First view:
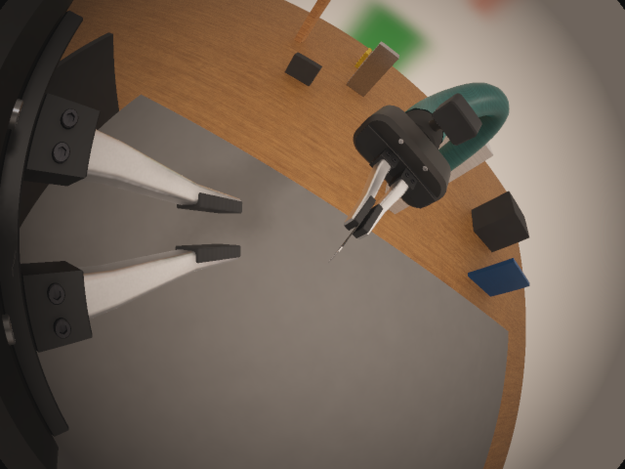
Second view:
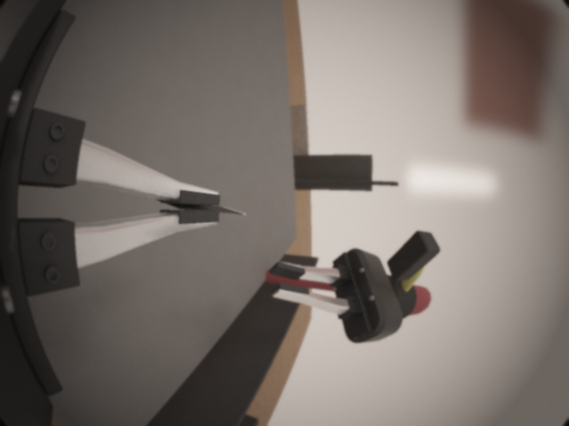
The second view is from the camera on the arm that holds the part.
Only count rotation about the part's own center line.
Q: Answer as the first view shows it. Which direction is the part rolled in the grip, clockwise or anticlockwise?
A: anticlockwise
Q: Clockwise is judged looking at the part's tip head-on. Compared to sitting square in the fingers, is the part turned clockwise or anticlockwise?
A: anticlockwise
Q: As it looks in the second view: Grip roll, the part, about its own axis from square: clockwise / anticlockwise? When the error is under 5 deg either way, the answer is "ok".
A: clockwise
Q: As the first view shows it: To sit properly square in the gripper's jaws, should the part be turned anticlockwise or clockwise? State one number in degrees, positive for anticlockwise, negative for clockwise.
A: -13
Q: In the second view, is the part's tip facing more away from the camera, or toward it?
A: away
